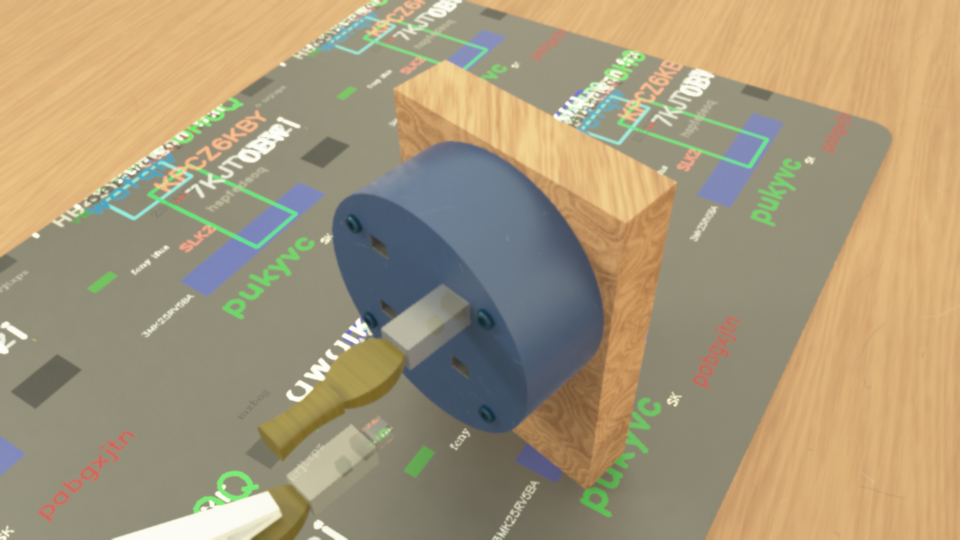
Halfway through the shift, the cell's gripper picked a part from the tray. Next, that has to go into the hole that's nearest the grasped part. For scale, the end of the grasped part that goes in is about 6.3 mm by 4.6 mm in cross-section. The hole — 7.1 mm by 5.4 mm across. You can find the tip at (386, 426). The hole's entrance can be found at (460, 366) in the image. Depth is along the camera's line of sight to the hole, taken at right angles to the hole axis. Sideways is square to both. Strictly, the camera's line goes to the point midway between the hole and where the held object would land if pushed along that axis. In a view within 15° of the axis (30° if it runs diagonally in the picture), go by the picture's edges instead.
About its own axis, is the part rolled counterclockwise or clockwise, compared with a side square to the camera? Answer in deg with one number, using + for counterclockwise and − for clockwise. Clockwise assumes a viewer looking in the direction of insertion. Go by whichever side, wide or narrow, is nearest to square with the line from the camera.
30
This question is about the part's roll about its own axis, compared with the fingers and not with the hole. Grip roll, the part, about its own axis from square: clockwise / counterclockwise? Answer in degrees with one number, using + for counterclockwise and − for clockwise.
0
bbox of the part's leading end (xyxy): [378, 415, 394, 437]
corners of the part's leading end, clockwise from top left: (378, 415), (393, 428), (394, 437), (380, 424)
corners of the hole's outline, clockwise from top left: (451, 354), (468, 367), (468, 378), (452, 365)
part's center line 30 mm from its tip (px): (302, 494)
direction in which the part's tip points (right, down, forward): [0.70, -0.52, 0.49]
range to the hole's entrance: 25.4 cm
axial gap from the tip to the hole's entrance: 29.6 mm
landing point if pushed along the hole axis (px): (460, 366)
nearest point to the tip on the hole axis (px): (386, 426)
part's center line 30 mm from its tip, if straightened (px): (302, 494)
